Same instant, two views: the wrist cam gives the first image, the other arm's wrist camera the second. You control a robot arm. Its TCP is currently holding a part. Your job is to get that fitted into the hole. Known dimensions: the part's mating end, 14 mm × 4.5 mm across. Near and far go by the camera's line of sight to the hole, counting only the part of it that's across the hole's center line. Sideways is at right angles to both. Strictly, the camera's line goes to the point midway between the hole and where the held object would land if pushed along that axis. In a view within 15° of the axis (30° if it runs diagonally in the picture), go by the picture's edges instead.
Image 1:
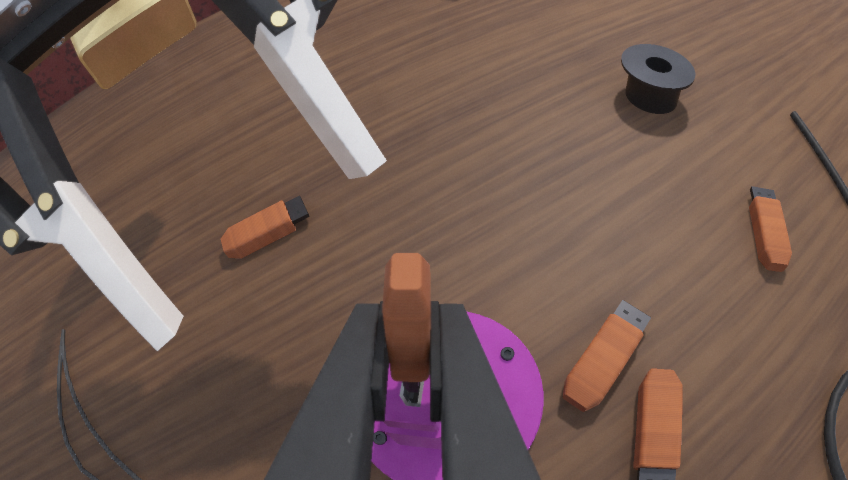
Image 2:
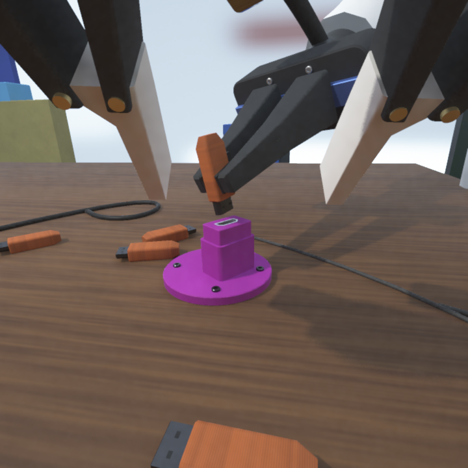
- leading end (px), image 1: (411, 371)
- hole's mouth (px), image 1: (413, 380)
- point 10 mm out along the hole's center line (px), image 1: (407, 370)
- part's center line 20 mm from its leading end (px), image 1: (409, 336)
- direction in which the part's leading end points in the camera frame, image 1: [0.00, 0.68, 0.73]
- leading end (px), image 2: (225, 211)
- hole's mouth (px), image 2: (227, 222)
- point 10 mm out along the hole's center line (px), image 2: (226, 206)
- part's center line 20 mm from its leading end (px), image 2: (218, 180)
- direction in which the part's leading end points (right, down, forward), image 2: [0.21, 0.91, 0.37]
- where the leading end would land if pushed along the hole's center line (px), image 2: (226, 222)
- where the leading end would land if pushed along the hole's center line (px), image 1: (414, 378)

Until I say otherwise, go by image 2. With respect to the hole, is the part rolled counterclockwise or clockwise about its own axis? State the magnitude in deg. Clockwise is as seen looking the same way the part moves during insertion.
9 degrees counterclockwise

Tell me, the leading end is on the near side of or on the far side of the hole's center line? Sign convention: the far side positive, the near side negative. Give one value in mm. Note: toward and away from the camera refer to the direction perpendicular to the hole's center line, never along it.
-0.1

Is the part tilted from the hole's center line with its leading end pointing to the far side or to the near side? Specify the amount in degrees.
1 degree to the far side

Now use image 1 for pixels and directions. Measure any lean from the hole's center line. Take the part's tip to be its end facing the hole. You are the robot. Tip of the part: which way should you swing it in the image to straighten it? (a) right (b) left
a
